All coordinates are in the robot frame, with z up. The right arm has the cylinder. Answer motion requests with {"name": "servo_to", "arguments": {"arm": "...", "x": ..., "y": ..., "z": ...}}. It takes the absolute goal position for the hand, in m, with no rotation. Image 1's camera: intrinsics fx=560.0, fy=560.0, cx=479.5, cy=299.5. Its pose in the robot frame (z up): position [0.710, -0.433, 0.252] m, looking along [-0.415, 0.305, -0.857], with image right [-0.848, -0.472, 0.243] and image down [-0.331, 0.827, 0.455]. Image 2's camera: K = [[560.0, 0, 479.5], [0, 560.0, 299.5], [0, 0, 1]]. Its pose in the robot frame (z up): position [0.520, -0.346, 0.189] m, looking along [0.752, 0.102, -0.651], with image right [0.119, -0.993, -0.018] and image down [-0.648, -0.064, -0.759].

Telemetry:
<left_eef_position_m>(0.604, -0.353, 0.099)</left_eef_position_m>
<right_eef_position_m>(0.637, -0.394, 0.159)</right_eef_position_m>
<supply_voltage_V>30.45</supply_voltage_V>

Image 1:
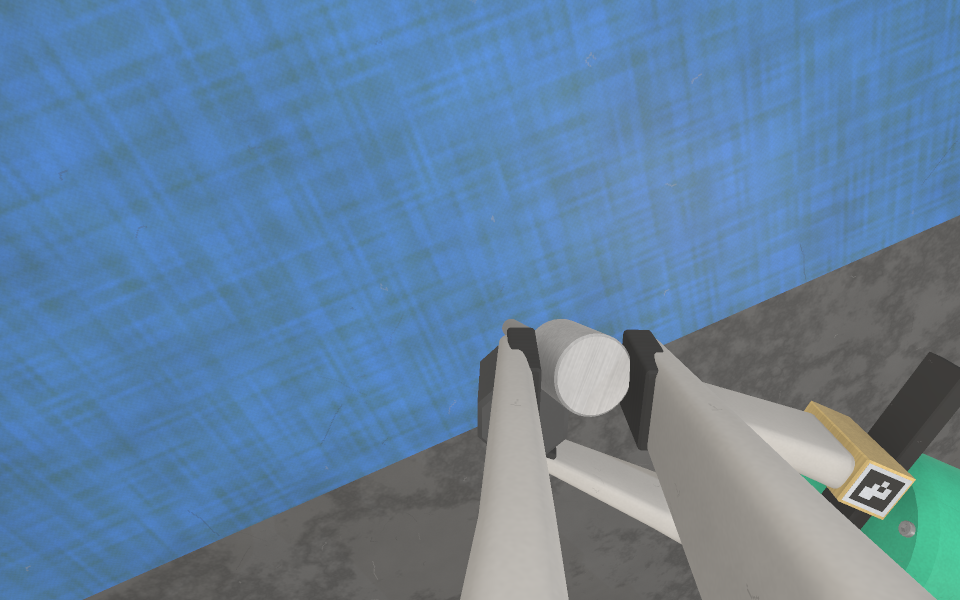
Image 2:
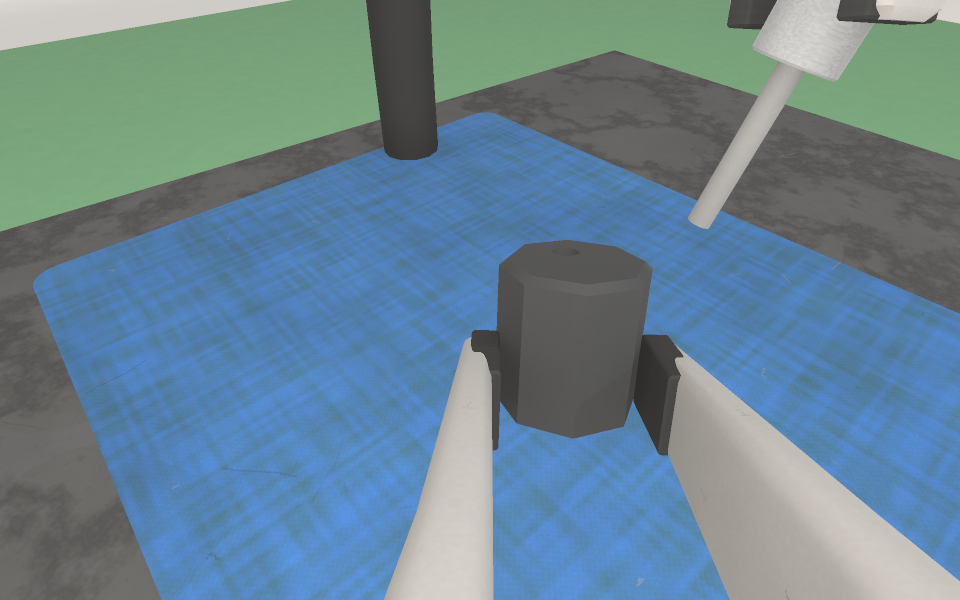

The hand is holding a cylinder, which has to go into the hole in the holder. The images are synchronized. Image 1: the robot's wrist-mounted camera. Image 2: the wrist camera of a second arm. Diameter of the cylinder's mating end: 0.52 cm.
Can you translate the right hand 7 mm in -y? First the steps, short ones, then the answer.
Now at (0.637, -0.394, 0.159)
Move by (0.000, -0.007, 0.000)
x: 0.637 + 0.000 = 0.637
y: -0.394 - 0.007 = -0.401
z: 0.159 + 0.000 = 0.159
Final answer: {"name": "servo_to", "arguments": {"arm": "right", "x": 0.637, "y": -0.401, "z": 0.159}}

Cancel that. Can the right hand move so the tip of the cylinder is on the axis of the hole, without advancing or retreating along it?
{"name": "servo_to", "arguments": {"arm": "right", "x": 0.623, "y": -0.364, "z": 0.164}}
